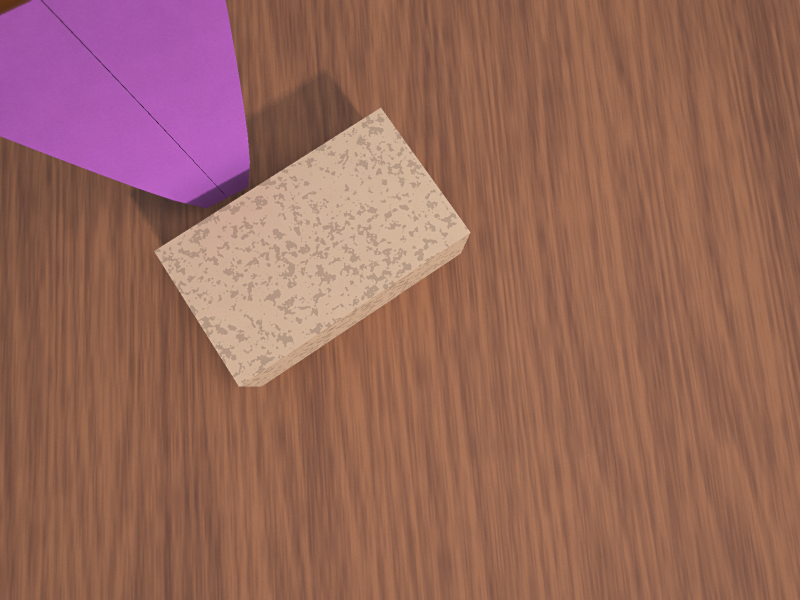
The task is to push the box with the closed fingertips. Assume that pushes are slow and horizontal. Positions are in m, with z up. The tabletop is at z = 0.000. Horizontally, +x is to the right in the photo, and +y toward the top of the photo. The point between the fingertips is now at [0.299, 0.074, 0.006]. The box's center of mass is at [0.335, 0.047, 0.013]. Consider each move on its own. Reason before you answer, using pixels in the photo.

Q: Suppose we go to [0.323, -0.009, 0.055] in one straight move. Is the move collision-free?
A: Path of the gripper's tip: [219, 180] to [238, 445]
Height above the table: 0.006 m to 0.055 m
After 0.012 m, a finger hits the box at [252, 189].
Answer: No.

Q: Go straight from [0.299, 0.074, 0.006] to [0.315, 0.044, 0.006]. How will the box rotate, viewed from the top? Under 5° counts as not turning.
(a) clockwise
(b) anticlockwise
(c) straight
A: Center of mass: [319, 252]
Path: [219, 180] to [262, 264]
Looking along the push, its line passes 0.018 m right of the center of mass.
Pushing on the right turns it counterclockwise.
Answer: b

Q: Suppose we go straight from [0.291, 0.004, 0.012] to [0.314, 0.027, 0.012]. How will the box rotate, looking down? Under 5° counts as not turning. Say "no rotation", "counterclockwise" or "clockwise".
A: Center of mass: [319, 252]
Path: [174, 389] to [251, 315]
Looking along the push, its line passes 0.001 m left of the center of mass.
That leaves almost no lever to turn it.
Answer: no rotation
